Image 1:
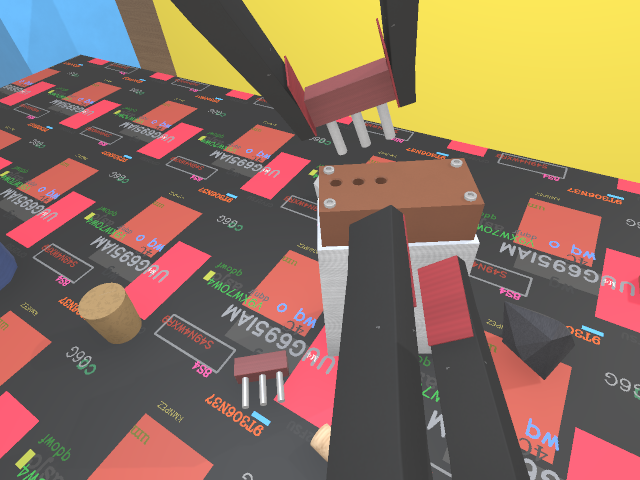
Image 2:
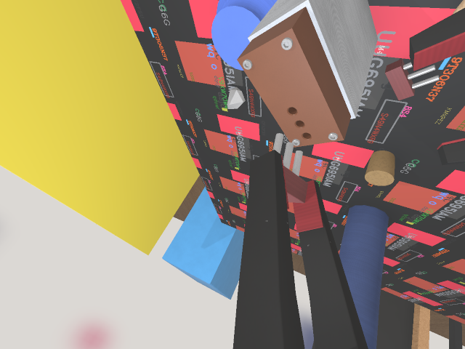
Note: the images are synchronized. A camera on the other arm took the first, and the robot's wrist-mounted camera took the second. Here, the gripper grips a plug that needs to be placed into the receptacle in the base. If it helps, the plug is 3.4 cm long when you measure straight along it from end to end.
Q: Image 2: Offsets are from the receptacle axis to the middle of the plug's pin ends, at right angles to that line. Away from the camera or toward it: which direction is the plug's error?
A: Toward the camera.
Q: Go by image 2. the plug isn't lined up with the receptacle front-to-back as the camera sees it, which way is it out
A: forward, toward the camera
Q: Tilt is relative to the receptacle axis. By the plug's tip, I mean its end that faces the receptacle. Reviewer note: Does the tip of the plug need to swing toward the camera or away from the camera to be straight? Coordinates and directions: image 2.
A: The tip needs to swing 13° away from the camera.
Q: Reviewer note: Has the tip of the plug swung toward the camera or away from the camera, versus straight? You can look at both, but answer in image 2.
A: The tip has swung 13° toward the camera.
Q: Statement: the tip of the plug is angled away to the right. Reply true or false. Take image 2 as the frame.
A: false
